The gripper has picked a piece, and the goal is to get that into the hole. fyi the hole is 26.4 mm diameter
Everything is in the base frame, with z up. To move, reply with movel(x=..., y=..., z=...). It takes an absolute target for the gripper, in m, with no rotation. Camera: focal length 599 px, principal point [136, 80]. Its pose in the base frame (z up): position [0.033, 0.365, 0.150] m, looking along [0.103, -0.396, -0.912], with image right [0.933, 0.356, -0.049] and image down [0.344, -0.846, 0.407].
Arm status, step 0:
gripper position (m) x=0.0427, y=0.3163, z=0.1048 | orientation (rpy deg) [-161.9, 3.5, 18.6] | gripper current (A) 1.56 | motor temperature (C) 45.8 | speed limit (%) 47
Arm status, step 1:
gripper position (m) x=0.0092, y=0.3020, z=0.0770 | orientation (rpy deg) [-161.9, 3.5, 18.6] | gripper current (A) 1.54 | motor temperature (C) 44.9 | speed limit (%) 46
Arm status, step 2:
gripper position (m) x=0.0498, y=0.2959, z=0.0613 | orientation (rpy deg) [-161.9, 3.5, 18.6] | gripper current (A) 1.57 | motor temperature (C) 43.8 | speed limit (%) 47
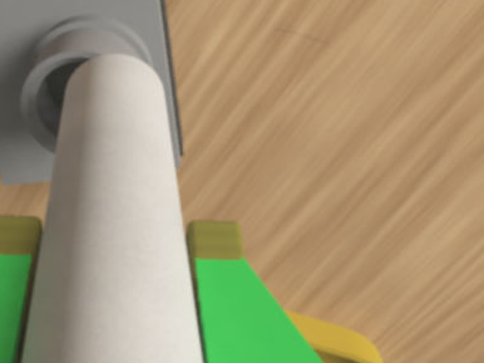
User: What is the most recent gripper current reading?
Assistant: 1.57 A
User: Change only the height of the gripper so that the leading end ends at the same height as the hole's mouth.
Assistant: movel(x=0.0498, y=0.2959, z=0.0566)
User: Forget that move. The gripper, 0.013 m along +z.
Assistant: movel(x=0.0498, y=0.2959, z=0.0743)
